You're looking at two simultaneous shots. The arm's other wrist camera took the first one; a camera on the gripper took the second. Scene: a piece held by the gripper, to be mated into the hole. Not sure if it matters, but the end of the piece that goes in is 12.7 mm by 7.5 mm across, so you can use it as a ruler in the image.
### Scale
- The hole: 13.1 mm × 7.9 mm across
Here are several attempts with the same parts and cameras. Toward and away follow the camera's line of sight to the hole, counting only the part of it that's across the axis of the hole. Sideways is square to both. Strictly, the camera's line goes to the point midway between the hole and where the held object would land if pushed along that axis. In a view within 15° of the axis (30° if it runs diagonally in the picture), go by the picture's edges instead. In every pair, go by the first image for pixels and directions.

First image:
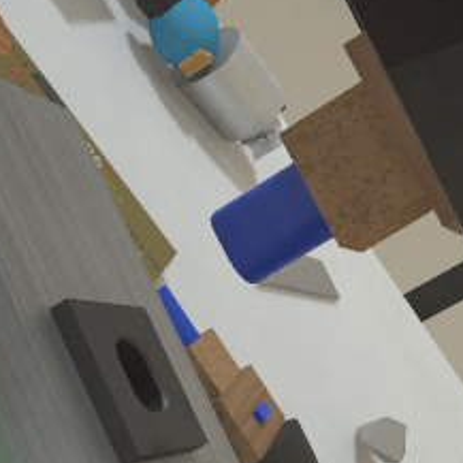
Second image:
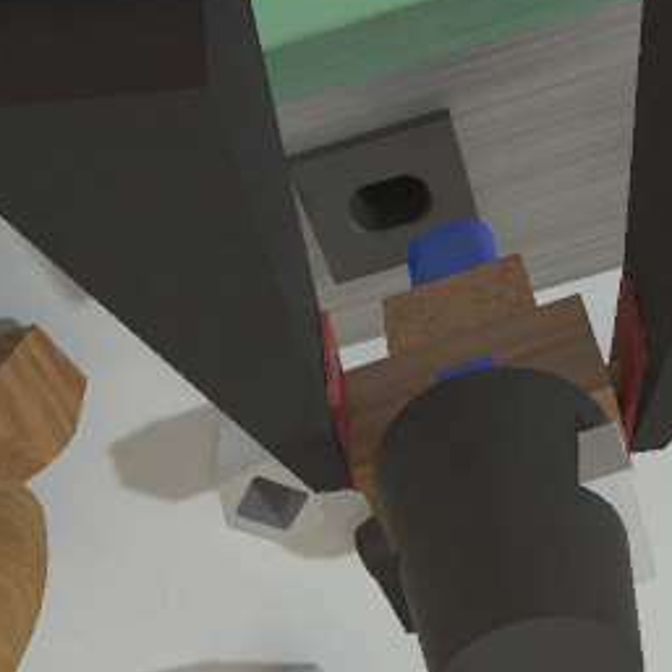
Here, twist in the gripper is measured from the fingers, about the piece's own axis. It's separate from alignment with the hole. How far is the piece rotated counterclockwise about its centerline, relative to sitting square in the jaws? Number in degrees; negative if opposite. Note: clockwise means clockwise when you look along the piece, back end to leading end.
13
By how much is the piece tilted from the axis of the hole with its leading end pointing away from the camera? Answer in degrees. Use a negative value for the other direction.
2
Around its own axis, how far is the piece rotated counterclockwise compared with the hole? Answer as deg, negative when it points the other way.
2
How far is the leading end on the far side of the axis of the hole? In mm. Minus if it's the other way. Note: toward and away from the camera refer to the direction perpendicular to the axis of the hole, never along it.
-1.9
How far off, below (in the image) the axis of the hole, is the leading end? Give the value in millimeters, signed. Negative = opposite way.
-9.8
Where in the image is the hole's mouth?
(142, 375)
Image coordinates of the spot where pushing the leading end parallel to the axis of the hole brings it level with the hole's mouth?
(102, 325)

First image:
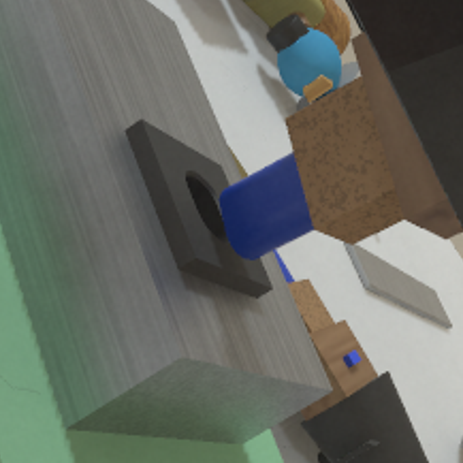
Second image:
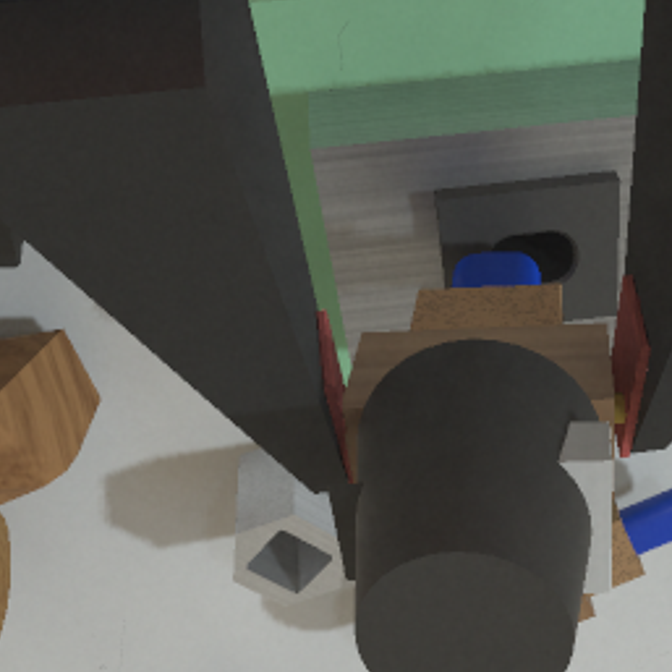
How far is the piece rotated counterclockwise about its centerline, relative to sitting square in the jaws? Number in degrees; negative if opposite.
0
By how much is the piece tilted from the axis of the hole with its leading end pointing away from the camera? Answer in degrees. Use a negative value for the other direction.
10
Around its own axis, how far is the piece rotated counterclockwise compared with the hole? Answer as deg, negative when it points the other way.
0
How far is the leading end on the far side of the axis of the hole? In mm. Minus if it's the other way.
-3.2
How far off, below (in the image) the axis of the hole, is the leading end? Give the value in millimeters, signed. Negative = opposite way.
4.8
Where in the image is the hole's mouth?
(210, 207)
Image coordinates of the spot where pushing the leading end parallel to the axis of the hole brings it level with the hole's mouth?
(221, 236)

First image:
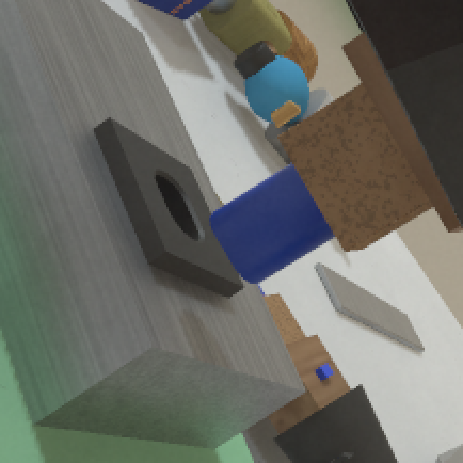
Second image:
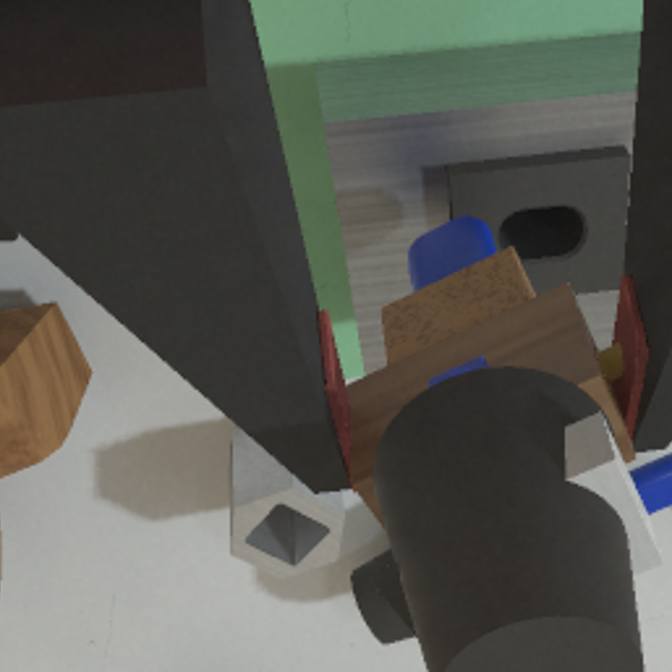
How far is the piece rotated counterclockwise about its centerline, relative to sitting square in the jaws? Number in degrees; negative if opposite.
21
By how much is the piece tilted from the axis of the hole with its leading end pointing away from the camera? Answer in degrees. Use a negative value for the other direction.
1
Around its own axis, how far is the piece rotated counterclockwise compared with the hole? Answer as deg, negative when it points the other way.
22
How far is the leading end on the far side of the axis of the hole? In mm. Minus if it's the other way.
-11.2
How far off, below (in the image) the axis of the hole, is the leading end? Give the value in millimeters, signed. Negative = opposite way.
10.1
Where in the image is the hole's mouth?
(179, 205)
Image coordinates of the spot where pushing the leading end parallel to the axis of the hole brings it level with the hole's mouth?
(198, 272)

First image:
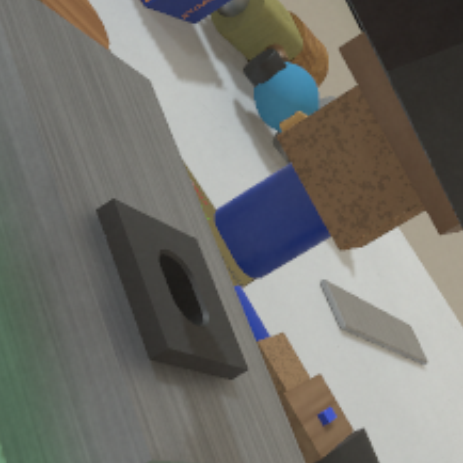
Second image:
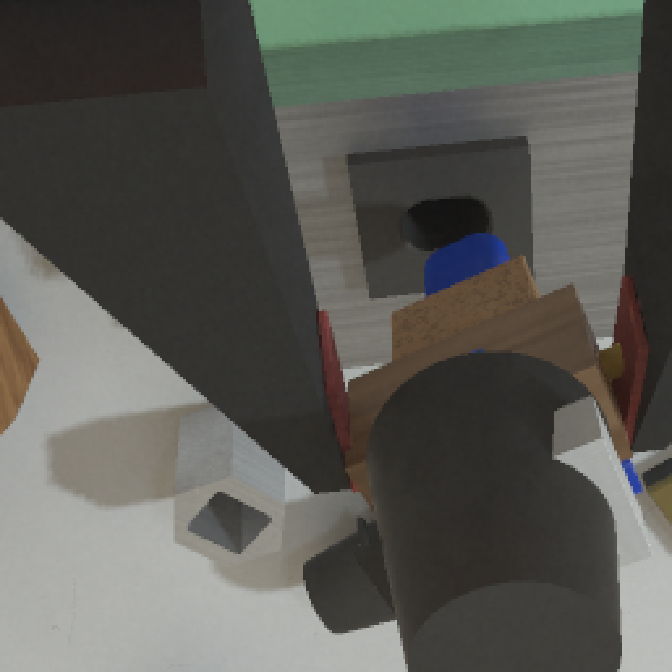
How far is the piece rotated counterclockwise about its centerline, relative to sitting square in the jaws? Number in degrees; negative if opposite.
20
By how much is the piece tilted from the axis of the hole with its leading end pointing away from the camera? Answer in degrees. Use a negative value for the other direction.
5
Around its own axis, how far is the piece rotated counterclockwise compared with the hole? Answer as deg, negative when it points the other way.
20
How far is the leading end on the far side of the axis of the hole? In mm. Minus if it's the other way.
1.1
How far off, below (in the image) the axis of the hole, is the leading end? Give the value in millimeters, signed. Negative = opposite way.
-1.3
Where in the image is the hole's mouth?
(184, 287)
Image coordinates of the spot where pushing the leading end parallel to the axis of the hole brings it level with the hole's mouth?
(181, 279)

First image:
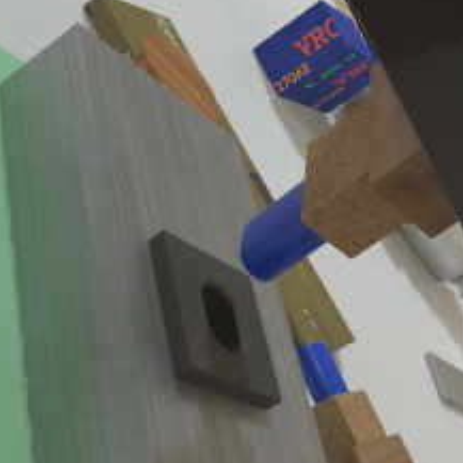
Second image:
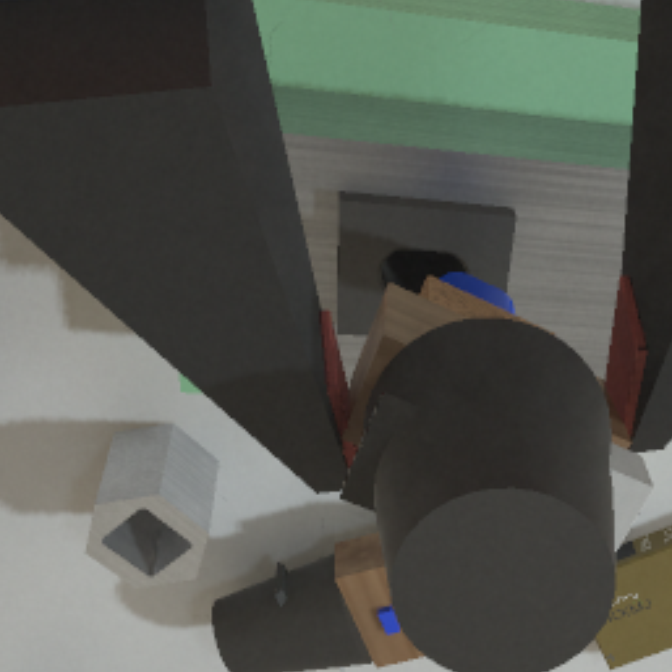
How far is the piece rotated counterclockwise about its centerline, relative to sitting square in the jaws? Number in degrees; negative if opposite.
-30
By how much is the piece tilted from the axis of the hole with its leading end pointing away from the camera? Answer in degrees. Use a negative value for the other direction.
9
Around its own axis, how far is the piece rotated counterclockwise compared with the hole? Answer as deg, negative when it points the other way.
-19
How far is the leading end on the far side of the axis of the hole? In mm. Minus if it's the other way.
3.6
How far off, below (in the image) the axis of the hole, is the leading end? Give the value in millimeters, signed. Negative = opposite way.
-5.8
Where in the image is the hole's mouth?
(224, 317)
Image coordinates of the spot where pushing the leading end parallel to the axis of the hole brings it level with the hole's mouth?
(212, 282)

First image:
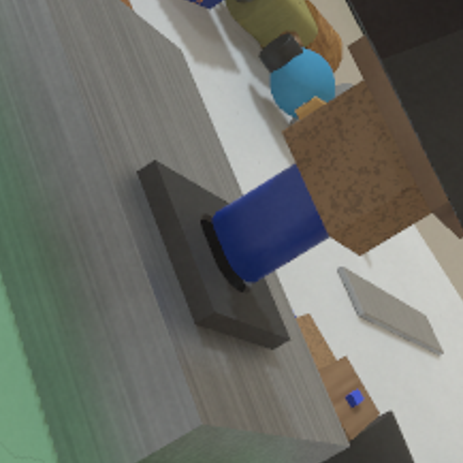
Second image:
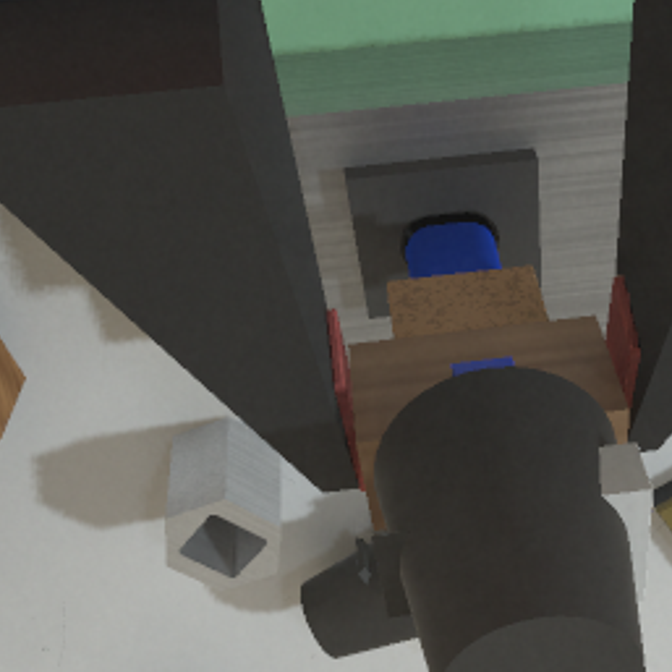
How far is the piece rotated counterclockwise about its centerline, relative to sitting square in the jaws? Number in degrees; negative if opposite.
0
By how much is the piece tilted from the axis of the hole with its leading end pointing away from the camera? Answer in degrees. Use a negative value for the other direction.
0
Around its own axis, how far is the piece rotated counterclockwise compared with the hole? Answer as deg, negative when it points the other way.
0
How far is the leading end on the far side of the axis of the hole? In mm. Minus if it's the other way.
0.0
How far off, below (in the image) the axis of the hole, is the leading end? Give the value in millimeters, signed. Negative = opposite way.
0.0
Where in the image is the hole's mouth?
(225, 253)
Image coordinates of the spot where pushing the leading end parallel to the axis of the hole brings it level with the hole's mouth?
(225, 253)
